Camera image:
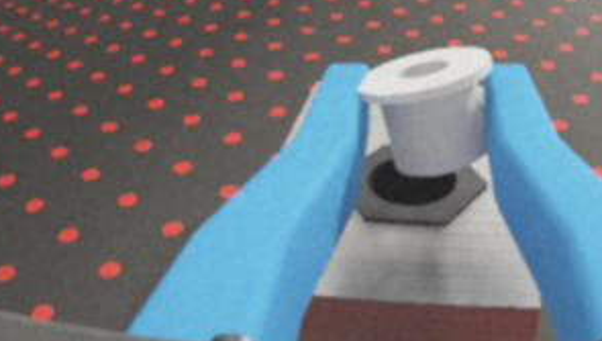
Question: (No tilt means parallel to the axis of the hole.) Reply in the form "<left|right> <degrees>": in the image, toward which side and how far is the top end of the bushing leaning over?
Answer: left 13
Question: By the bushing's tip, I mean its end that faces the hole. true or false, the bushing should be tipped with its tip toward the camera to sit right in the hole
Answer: false
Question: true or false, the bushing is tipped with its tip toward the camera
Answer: true
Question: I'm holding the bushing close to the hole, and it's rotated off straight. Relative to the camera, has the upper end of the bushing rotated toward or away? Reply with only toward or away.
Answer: away
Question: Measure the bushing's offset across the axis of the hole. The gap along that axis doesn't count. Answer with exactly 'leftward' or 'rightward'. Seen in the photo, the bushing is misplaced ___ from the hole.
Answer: rightward
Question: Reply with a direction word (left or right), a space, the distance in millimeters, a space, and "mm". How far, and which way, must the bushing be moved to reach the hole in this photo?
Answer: left 7 mm
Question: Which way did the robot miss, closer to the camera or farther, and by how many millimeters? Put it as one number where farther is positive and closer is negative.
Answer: -9 mm
